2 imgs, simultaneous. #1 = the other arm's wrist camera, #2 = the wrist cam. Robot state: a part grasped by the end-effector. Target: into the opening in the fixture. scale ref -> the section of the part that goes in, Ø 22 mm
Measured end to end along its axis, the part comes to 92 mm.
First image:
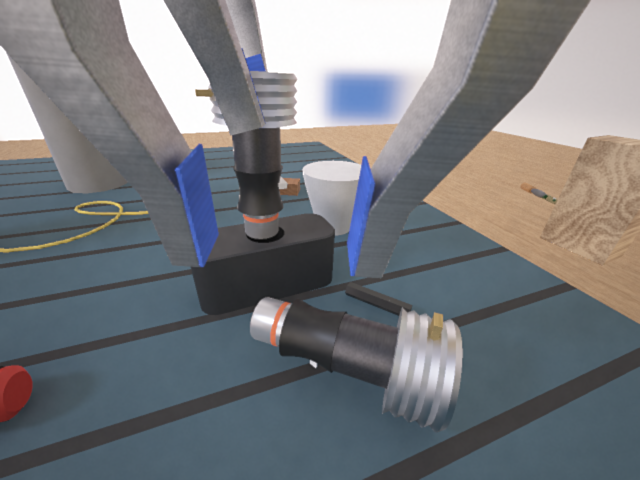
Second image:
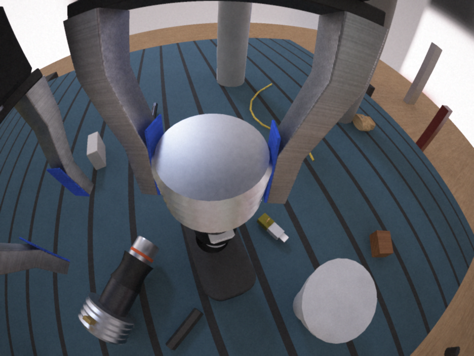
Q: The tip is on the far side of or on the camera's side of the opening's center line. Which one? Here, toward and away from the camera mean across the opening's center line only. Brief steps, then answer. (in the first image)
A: The first image: tip at (262, 231), opening at (265, 233)
The second image: tip at (215, 233), opening at (212, 237)
Let g be the gap along the axis, d the offset away from the first image's camera, and s the offset to the right in the first image
s ≈ -2.2 mm
In the first image it looks 1.7 mm out along the axis: 0.87 g + 0.48 d = 1.7
In the second image it looks 2.7 mm across the axis (right is positive): 1.0 d - 0.02 s = 2.7
Solving: g = 0.5 mm, d = 2.7 mm
So: far side

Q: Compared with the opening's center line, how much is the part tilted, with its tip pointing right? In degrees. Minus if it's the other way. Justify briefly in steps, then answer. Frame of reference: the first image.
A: Tip at (262, 231)
50 mm back along its center line: (257, 154)
If it were straight, that would be at (255, 155)
The difference has a component of 2.2 px right
At about 1.76 px/mm, that's 2.2 / 1.76 = 1.2 mm
Its rear end leans asin(1.2 / 50) = 1° that way, so its tip points left
So: -1

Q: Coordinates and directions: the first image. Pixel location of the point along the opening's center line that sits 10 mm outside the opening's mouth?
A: (264, 219)

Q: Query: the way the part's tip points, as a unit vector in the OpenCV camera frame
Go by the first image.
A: [-0.04, 0.87, 0.49]

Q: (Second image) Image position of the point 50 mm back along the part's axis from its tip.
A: (213, 203)

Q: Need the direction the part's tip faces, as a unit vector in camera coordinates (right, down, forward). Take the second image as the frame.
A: [-0.08, 0.57, 0.81]

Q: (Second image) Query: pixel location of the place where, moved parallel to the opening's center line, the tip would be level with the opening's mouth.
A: (215, 234)

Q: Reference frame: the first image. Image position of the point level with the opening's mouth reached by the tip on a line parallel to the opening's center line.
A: (262, 231)
